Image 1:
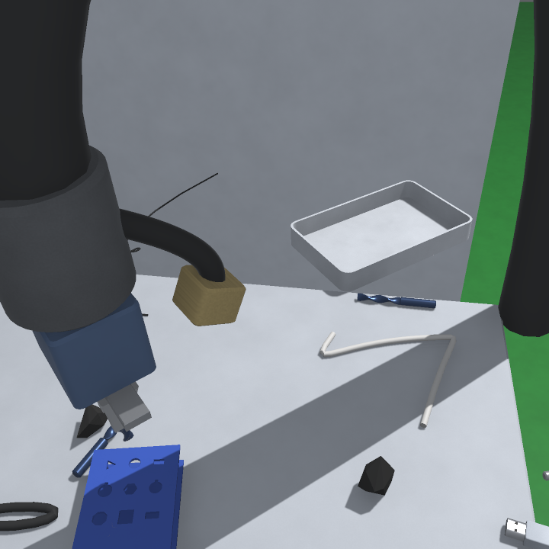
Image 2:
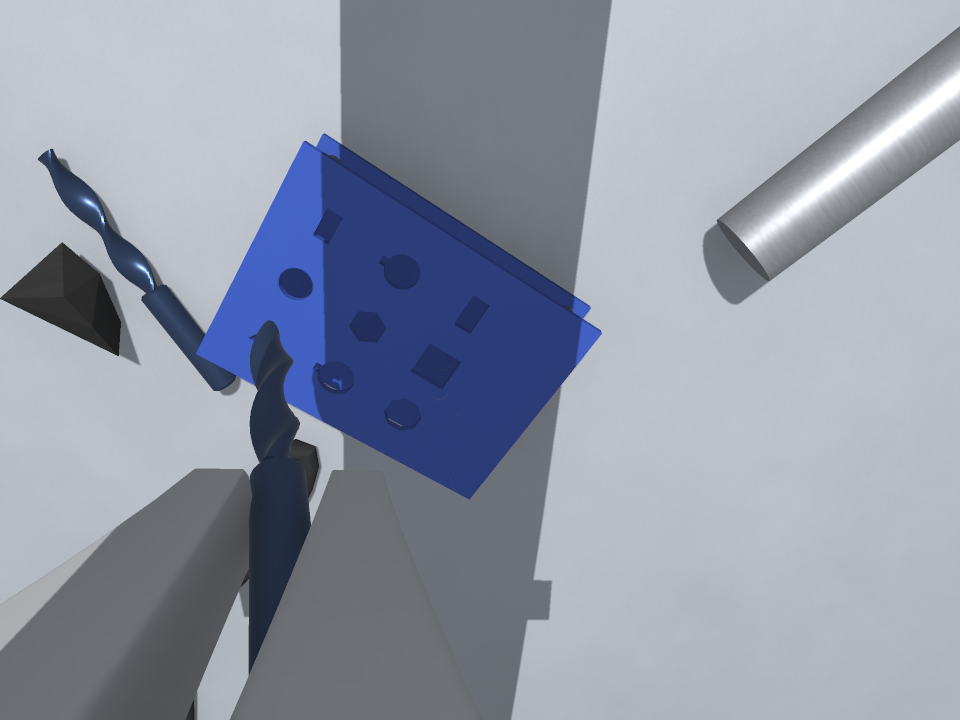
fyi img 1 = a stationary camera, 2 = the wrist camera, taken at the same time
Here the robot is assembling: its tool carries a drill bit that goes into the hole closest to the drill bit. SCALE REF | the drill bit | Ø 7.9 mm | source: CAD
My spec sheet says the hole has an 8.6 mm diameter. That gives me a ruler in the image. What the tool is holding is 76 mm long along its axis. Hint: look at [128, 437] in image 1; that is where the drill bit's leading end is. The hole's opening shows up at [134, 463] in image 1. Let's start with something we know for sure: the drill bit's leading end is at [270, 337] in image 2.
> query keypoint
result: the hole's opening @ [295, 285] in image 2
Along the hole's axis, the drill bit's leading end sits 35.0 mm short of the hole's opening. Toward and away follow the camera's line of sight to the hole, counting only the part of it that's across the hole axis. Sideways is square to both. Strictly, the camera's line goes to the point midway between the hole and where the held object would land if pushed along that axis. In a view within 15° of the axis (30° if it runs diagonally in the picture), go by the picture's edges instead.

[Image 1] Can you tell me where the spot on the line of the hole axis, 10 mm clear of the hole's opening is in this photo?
[131, 455]

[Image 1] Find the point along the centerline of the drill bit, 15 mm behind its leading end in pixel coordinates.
[124, 430]

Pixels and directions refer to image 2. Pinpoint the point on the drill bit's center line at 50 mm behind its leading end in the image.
[279, 514]

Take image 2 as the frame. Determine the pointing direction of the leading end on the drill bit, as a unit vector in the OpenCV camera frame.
[-0.29, -0.52, 0.80]

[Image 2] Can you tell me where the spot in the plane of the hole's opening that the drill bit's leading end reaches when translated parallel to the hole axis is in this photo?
[313, 283]

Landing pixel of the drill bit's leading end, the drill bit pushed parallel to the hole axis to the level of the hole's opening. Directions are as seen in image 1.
[137, 467]

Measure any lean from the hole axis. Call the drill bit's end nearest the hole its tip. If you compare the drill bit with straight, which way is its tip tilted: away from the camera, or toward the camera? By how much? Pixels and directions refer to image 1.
Away from the camera, 19 degrees

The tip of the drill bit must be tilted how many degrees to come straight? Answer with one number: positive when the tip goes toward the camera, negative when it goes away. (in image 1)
+19°

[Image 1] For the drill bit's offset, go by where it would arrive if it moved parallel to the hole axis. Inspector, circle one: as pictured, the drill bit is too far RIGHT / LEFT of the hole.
Right

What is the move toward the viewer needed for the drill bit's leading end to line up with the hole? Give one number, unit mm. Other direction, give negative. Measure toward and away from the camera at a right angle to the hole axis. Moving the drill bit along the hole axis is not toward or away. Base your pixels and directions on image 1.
-5

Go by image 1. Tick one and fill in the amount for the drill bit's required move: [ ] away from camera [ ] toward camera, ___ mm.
Away from camera, 5 mm
